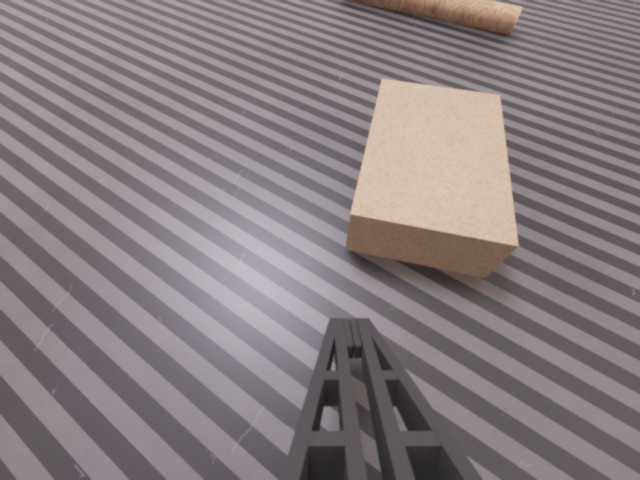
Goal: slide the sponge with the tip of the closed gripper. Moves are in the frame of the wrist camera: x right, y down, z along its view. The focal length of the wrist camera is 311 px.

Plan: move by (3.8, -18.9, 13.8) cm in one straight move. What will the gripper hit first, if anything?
The sponge

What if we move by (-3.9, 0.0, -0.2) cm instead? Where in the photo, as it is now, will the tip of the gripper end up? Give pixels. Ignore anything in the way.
(226, 326)

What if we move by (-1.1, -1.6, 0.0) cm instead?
(315, 274)

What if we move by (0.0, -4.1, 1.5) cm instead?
(345, 203)

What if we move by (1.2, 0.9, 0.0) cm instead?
(384, 352)

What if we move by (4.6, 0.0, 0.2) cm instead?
(489, 322)
